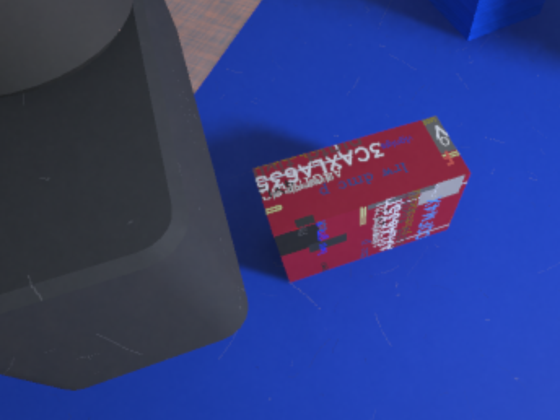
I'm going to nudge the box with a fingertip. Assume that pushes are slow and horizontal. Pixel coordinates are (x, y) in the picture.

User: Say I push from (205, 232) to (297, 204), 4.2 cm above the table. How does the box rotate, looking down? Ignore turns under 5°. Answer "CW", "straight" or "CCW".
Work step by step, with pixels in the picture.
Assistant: In the picture, it goes mostly right.
The center of mass is at (360, 202). Projected to the push's height, it's at (361, 184).
The push's line passes through the center of mass.
Pushing right, through the center of mass, slides it with almost no turn.
Answer: straight
